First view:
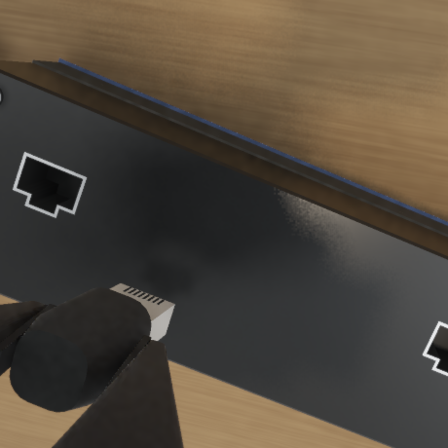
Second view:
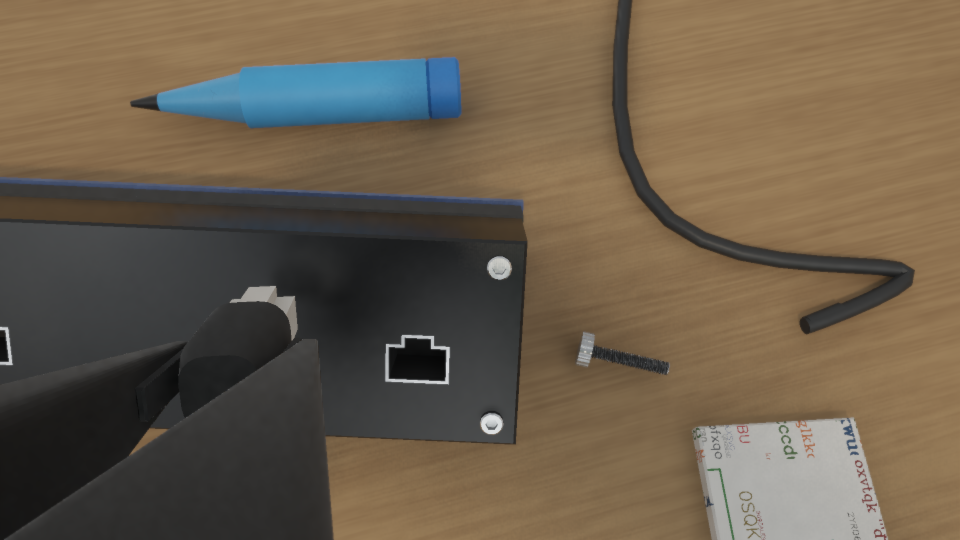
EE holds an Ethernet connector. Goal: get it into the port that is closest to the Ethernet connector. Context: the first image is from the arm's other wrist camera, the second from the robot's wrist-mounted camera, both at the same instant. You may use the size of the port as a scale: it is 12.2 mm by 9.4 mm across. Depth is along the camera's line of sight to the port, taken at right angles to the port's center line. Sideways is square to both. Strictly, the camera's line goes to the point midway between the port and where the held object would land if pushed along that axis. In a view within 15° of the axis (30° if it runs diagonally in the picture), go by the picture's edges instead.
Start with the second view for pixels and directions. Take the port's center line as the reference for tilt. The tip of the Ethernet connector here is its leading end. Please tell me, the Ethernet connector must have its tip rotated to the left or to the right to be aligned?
To the right.

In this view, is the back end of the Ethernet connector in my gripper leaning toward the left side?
No

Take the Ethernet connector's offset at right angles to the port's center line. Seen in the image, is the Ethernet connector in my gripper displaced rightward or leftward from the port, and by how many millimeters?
Leftward, 31 mm

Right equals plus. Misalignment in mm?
-31 mm

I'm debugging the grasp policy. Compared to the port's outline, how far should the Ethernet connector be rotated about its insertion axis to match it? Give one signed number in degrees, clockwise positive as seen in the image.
4°
